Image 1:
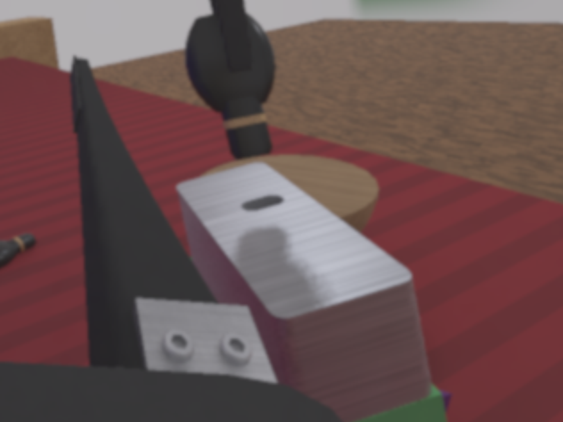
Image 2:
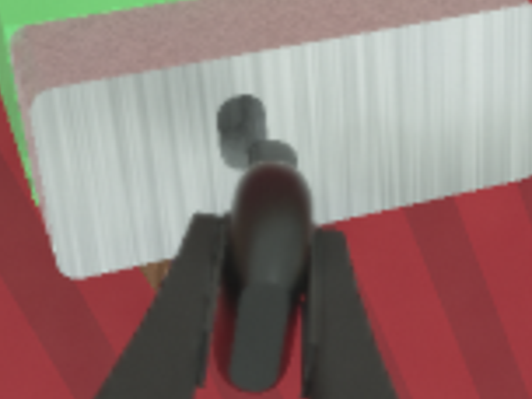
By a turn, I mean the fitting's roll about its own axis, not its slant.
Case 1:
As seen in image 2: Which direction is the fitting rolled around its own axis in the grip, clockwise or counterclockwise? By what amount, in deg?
0°
